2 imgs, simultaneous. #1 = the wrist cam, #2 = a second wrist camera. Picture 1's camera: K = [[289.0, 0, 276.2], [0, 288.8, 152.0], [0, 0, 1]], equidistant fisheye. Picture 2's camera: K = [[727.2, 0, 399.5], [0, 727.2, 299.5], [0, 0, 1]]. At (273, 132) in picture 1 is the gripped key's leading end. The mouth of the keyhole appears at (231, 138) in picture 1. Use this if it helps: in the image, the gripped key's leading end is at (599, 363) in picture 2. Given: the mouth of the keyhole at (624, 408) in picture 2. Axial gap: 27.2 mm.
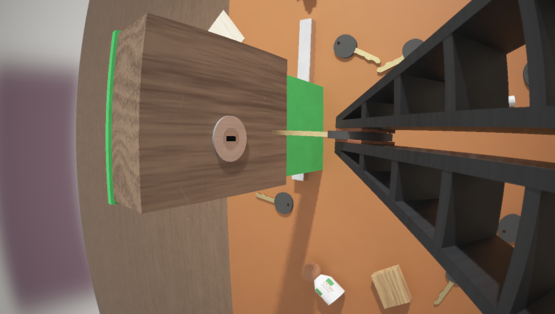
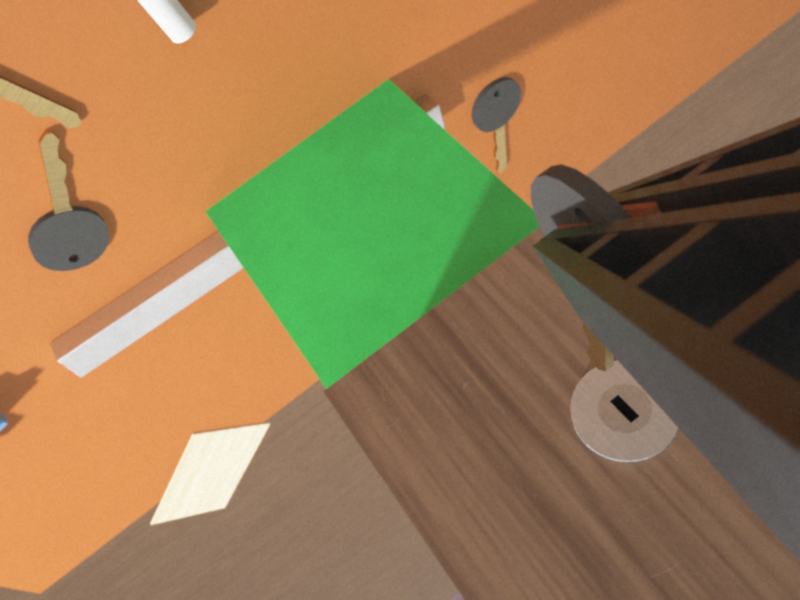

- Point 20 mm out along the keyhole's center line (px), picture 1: (258, 138)
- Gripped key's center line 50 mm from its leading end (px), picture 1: (367, 136)
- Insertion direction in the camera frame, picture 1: [-0.80, -0.04, 0.59]
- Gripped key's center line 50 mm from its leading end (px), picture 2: (592, 230)
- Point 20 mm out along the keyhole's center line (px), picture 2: (622, 377)
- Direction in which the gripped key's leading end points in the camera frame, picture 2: [0.25, 0.50, 0.83]
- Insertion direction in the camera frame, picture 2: [0.28, 0.47, 0.84]
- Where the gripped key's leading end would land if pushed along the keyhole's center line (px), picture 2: (604, 407)
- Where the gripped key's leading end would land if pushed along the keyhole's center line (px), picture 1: (235, 132)
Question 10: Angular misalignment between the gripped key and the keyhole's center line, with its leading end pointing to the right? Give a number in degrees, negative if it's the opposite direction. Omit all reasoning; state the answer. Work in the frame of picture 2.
-1
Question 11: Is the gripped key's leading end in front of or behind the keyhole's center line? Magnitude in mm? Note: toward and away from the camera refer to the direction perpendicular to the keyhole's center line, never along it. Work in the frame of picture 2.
Behind, 1 mm
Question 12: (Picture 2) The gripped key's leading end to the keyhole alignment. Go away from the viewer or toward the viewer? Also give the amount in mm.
Toward, 1 mm
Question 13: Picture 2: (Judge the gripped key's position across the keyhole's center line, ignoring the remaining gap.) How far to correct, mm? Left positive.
-5 mm
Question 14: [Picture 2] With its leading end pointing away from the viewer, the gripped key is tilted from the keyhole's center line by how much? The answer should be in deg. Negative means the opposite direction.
-1
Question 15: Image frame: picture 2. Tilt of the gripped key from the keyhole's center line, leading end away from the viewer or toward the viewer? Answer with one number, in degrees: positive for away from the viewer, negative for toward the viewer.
-1
